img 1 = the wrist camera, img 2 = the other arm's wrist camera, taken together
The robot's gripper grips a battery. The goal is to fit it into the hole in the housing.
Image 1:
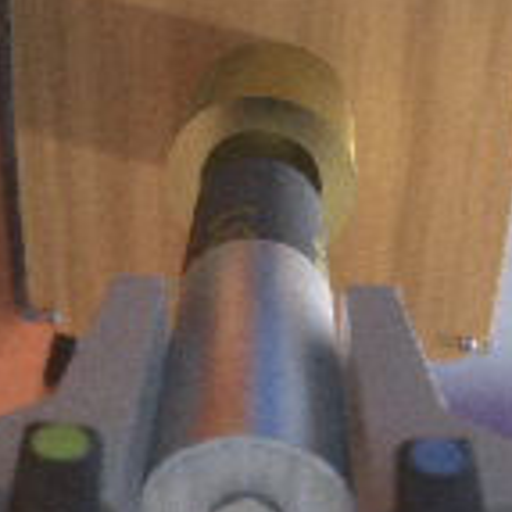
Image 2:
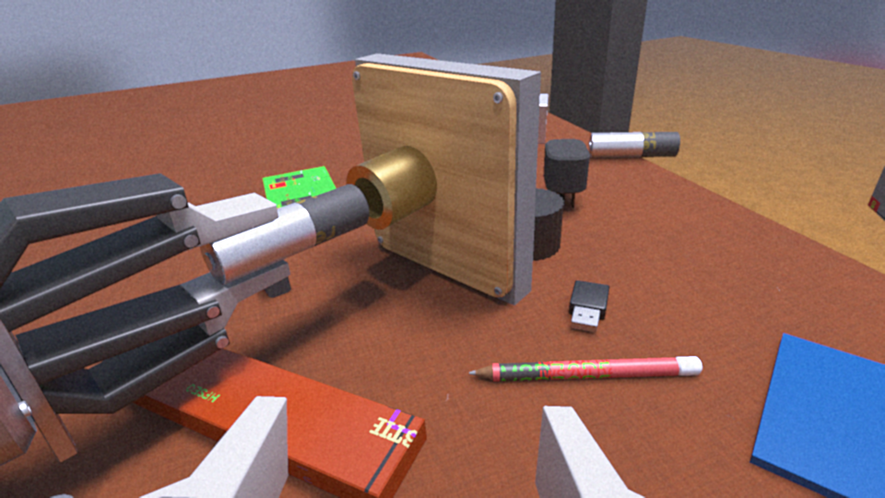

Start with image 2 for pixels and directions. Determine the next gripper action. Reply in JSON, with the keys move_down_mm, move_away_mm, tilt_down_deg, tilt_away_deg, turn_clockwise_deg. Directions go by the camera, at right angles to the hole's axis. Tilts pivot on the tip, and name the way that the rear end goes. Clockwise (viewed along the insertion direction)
{"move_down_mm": -0.3, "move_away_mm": 1.0, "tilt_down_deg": 4, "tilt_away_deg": -1, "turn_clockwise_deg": 0}
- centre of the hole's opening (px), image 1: (259, 186)
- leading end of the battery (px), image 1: (257, 215)
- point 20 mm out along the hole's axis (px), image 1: (250, 243)
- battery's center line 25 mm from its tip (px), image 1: (254, 291)
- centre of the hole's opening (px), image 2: (368, 198)
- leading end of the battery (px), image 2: (355, 205)
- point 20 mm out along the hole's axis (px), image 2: (336, 213)
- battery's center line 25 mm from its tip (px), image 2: (310, 222)
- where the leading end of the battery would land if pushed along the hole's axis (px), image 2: (369, 198)
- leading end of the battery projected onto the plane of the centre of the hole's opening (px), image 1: (260, 191)
